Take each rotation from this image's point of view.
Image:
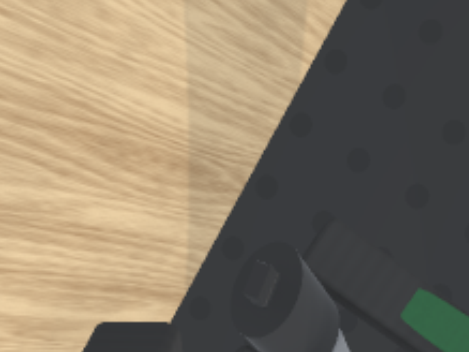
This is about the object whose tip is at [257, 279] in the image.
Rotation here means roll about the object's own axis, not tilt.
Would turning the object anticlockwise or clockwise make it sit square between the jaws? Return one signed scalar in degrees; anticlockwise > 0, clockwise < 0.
-12.7
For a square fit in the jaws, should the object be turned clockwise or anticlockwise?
Clockwise
